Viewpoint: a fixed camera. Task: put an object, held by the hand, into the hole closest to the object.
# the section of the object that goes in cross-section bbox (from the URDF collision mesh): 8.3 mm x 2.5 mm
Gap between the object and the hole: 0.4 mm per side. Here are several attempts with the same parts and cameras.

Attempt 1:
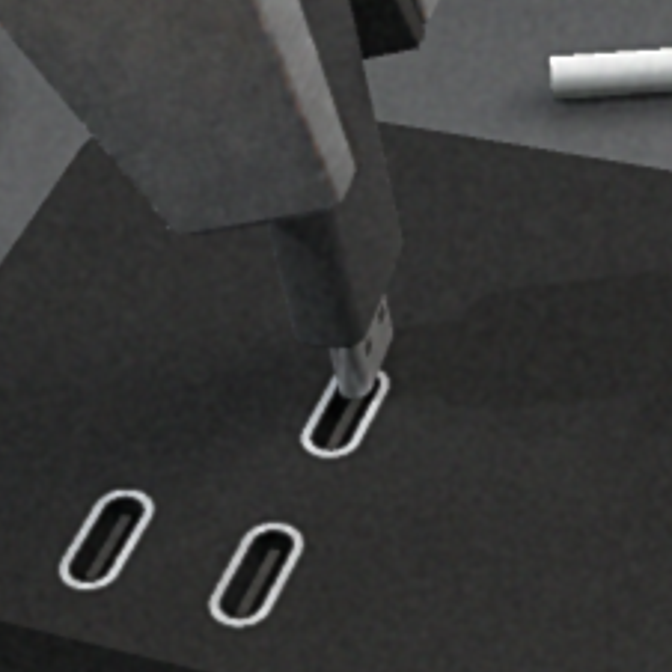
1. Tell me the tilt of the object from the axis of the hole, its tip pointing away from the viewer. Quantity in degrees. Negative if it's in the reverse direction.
-1

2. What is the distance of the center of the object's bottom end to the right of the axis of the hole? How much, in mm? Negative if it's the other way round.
2.0
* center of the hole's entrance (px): (345, 410)

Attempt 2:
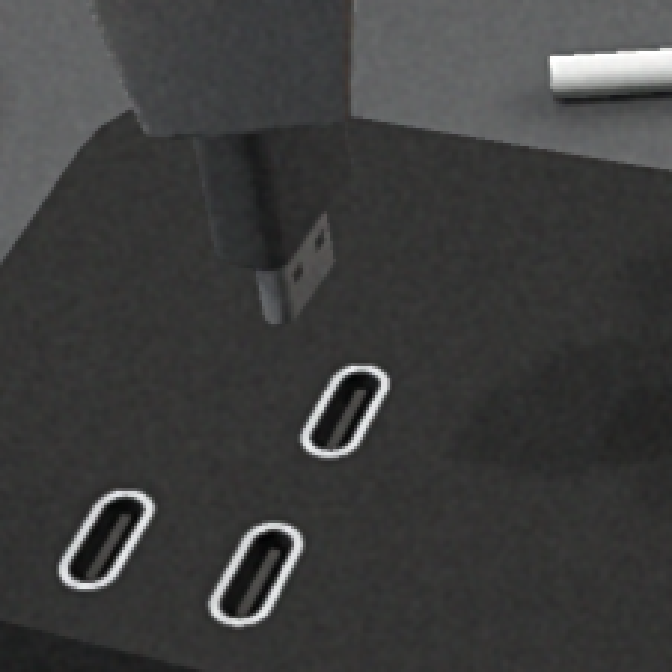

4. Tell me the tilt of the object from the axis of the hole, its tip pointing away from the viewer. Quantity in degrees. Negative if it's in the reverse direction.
-1

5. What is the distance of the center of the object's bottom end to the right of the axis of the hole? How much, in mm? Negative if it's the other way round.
-2.2
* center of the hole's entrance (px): (345, 410)

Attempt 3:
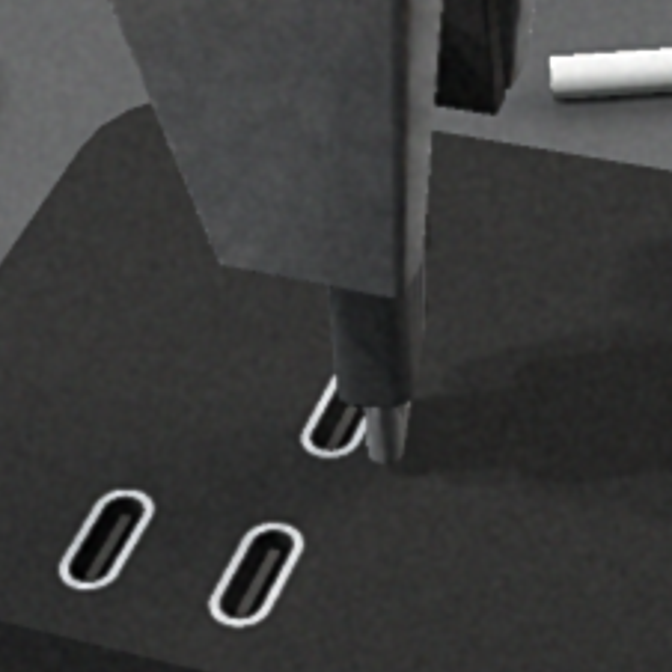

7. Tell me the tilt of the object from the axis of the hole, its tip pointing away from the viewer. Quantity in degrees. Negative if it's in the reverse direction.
-3

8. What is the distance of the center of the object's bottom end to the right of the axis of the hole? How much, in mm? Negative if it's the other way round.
3.1
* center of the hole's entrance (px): (345, 410)
